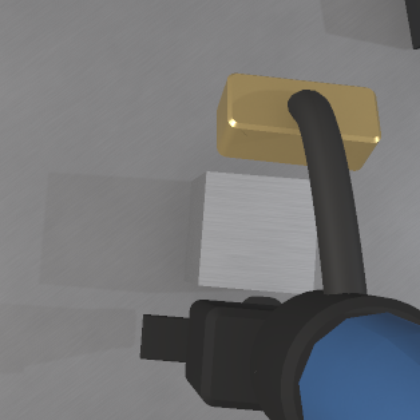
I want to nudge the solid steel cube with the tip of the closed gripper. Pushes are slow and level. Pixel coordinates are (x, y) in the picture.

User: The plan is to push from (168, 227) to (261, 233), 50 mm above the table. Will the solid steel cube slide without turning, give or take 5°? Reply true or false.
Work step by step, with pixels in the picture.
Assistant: In the picture, it goes mostly right.
The center of mass is at (247, 234). Projected to the push's height, it's at (255, 233).
The push's line passes through the center of mass.
Pushing right, through the center of mass, slides it with almost no turn.
Answer: true
